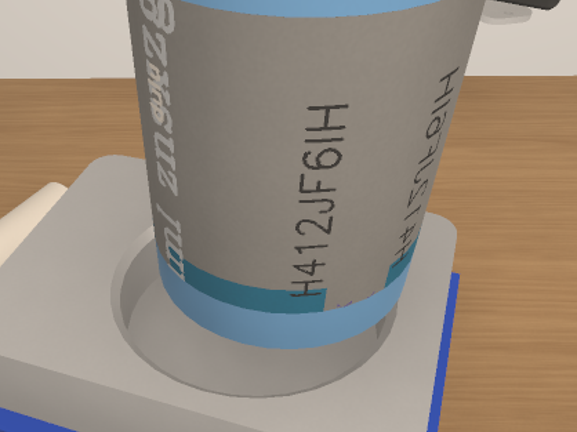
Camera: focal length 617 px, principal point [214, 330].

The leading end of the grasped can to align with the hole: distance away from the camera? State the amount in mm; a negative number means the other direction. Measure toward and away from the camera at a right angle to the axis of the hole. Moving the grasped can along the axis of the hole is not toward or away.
-5.4
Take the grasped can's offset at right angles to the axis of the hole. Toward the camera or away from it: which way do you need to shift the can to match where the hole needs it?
Toward
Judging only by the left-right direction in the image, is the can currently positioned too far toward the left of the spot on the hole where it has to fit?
No
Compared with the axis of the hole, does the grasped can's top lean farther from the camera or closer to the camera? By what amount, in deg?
0.0°
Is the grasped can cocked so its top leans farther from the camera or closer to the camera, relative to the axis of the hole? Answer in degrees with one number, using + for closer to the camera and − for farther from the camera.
0.0
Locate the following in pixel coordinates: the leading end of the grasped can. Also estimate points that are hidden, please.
[280, 262]
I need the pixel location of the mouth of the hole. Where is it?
[252, 282]
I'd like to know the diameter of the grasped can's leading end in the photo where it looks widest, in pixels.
227 px
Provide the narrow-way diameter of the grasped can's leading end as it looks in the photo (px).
151 px
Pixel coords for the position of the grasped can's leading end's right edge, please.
[394, 267]
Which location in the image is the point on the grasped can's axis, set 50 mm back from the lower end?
[296, 51]
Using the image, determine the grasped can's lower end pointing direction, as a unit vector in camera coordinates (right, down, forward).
[0.02, 0.67, 0.74]
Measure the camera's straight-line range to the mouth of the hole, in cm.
14.6 cm
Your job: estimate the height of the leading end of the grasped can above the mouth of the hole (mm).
1.8 mm
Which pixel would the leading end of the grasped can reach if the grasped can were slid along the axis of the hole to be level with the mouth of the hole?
[280, 267]
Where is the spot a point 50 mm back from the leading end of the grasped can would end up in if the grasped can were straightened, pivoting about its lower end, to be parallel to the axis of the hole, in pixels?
[296, 51]
